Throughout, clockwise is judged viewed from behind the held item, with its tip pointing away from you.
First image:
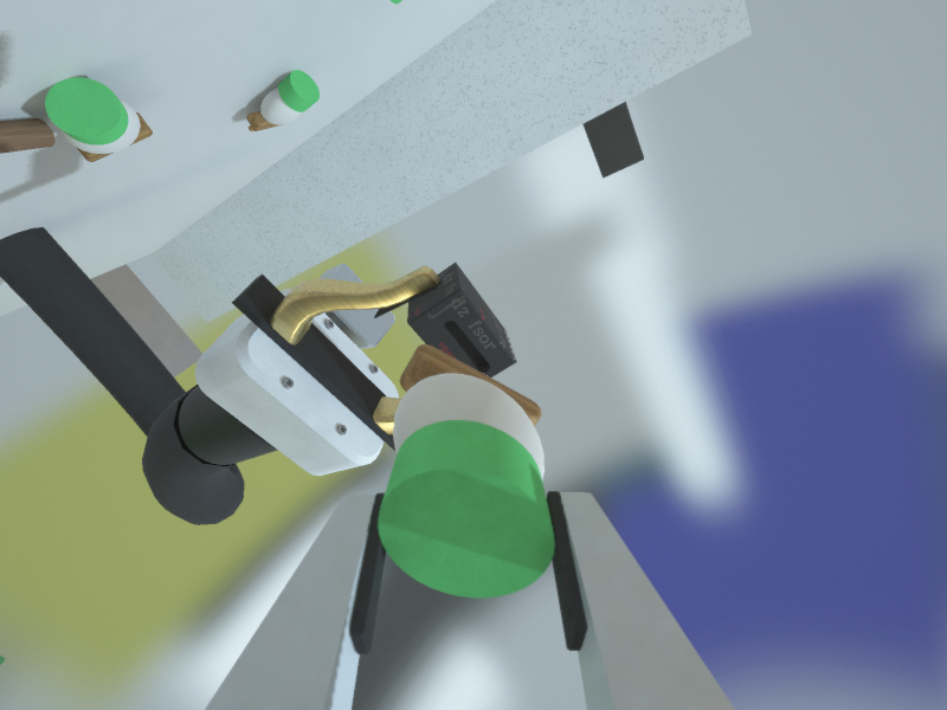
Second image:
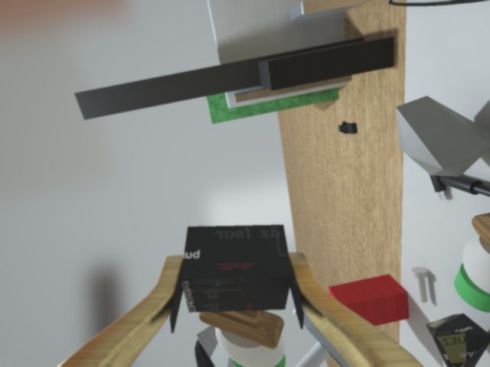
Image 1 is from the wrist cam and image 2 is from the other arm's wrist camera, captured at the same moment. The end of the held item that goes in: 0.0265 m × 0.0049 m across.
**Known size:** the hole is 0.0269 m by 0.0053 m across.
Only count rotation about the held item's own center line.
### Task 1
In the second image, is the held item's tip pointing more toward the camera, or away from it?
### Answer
Toward

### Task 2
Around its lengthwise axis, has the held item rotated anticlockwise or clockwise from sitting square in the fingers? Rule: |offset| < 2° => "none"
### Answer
Clockwise
